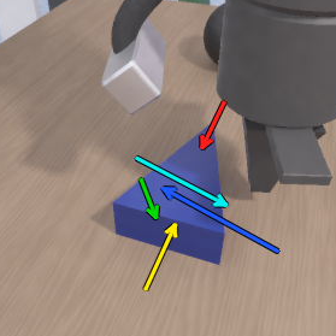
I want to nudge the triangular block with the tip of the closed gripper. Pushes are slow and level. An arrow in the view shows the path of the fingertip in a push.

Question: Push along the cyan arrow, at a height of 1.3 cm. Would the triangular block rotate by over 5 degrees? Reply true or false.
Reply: true
